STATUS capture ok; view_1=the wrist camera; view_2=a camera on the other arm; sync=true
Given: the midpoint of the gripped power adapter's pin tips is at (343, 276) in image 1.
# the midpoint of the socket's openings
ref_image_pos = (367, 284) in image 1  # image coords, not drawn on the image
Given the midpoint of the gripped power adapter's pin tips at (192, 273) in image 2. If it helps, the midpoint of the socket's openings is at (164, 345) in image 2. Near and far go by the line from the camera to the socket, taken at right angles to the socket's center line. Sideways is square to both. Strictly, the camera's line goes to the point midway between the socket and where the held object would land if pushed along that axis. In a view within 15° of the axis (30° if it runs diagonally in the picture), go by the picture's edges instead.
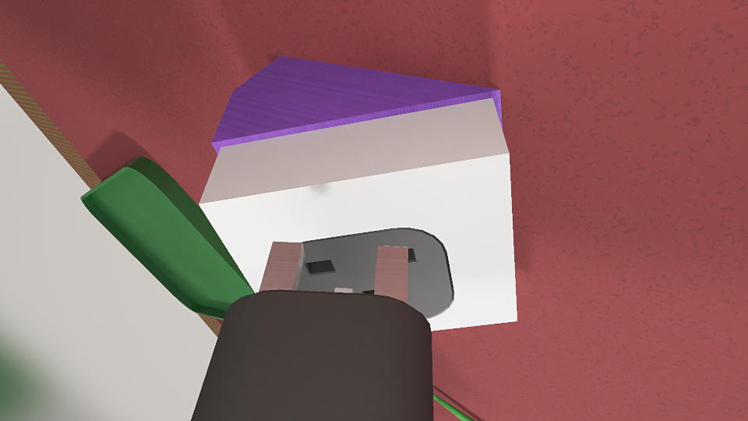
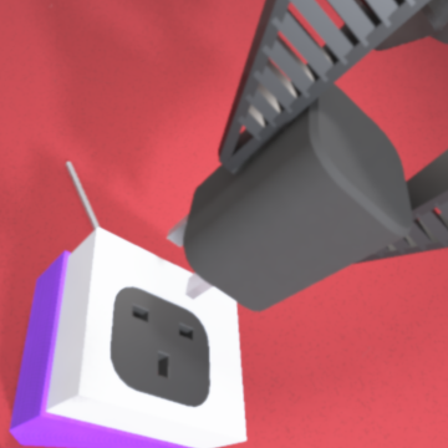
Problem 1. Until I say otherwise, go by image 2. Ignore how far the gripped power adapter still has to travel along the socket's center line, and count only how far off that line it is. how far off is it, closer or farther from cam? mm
farther, 15.6 mm

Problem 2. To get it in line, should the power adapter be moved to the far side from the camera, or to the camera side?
To the camera side, 15.6 mm.

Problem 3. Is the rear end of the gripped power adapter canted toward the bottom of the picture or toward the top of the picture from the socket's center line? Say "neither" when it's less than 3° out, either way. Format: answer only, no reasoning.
neither

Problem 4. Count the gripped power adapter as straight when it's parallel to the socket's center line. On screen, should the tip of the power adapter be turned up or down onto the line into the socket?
up

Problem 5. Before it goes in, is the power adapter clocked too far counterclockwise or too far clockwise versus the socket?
clockwise

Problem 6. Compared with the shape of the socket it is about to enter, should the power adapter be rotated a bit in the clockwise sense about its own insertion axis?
No

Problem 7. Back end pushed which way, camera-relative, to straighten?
Away from the camera.

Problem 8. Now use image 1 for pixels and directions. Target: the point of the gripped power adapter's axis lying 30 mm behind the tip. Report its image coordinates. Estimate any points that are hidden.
(325, 407)

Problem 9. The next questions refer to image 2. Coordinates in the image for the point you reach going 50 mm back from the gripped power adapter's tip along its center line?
(309, 190)

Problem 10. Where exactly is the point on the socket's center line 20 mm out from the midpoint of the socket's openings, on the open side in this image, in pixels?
(202, 326)

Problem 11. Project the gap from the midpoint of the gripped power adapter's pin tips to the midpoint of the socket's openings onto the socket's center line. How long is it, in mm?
15.6 mm

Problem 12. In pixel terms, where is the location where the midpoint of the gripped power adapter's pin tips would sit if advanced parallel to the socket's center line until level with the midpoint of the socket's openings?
(165, 291)

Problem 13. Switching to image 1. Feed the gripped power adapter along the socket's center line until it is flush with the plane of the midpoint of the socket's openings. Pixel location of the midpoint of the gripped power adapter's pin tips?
(346, 227)

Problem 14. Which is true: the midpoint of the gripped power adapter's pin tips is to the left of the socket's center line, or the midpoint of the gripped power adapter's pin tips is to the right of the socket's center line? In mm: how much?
Left, 6.2 mm

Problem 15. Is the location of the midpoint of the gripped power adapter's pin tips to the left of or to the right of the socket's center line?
Left
